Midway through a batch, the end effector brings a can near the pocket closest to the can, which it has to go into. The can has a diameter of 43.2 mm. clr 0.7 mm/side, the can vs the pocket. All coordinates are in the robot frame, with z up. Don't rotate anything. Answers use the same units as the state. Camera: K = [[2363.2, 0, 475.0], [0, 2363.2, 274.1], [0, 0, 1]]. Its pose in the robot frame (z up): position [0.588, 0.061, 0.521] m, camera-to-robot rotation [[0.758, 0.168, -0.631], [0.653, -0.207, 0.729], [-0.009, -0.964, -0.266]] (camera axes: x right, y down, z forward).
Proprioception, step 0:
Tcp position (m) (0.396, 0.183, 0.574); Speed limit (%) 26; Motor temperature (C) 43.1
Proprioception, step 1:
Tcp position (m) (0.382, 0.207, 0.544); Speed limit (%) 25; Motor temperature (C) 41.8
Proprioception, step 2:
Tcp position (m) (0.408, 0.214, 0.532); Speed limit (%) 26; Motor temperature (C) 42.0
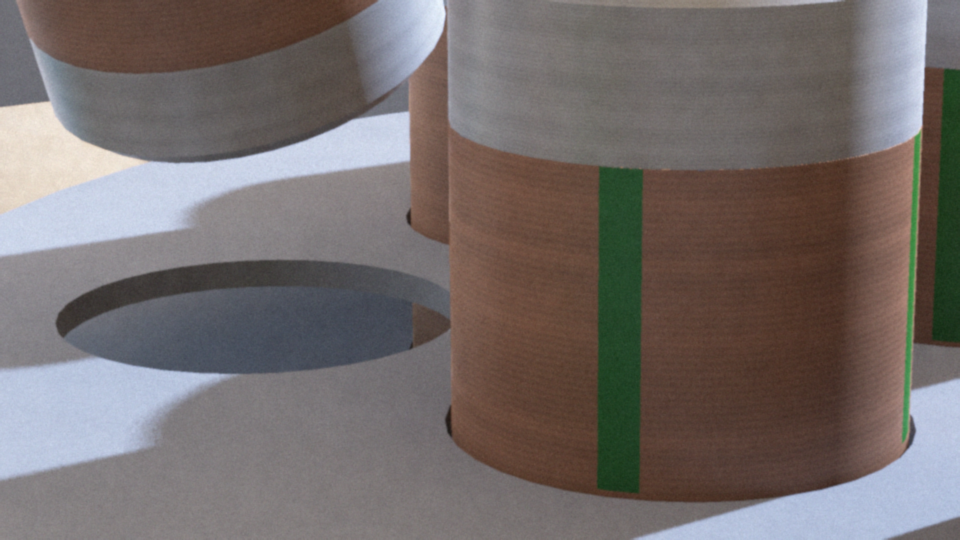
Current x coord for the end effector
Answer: 0.408 m
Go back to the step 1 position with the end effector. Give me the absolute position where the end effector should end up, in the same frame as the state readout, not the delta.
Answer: (0.382, 0.207, 0.544)
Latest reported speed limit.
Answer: 26%
